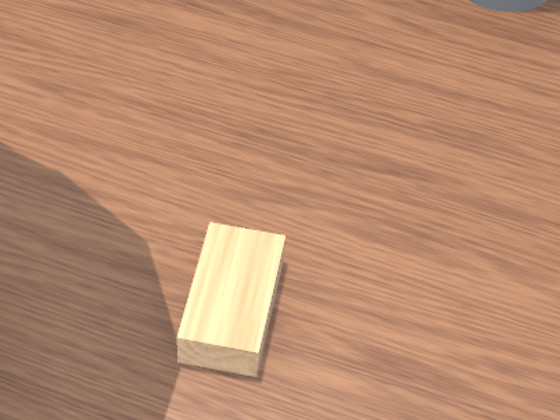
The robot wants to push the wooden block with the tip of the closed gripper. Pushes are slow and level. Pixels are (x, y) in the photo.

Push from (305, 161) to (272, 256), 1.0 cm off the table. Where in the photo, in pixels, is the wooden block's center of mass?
(232, 297)

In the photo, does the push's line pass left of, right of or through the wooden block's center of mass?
Right of it

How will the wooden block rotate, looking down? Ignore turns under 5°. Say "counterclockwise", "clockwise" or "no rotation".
clockwise
